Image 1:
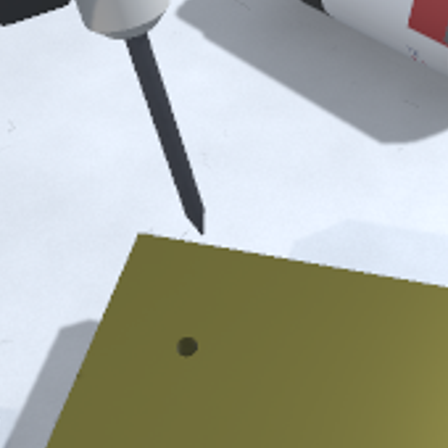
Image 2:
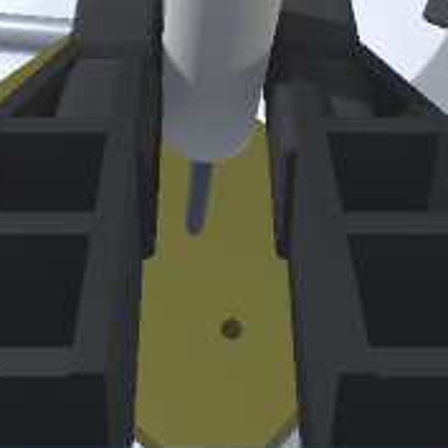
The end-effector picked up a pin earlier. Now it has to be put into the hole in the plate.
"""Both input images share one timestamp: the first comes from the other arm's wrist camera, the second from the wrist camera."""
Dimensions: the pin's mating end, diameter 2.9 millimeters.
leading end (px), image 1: [202, 234]
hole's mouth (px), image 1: [187, 346]
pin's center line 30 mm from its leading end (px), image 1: [143, 59]
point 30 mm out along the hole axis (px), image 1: [166, 243]
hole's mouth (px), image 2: [231, 328]
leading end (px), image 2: [193, 235]
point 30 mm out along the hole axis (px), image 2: [234, 219]
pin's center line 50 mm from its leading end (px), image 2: [215, 60]
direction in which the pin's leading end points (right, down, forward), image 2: [-0.06, 0.51, 0.86]
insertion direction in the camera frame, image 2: [0.01, 0.71, 0.71]
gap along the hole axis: 27.2 mm
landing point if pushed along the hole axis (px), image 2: [195, 333]
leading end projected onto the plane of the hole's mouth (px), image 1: [215, 328]

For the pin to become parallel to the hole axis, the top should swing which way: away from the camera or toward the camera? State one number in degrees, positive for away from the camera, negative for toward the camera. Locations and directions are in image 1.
-13

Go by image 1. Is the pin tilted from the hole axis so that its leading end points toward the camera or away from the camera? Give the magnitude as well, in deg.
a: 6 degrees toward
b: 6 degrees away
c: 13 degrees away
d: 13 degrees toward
d

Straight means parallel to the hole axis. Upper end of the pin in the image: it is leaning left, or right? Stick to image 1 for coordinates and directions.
left

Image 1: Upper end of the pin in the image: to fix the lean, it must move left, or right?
right

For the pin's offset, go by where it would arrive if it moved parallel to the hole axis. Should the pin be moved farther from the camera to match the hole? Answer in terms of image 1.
No

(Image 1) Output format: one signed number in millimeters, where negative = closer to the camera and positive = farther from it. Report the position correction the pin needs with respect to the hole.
-2.6

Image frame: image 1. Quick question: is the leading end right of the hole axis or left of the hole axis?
right

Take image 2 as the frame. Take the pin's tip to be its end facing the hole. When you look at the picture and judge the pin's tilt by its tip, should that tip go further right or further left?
The tip should go further right.

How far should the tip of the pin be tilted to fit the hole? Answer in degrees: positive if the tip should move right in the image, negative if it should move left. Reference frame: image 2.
+4°

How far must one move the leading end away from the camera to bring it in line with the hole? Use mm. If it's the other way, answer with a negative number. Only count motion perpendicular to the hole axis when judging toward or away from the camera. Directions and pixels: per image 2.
+0.8

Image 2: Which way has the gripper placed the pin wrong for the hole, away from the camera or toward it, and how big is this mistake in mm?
Toward the camera, 0.8 mm.
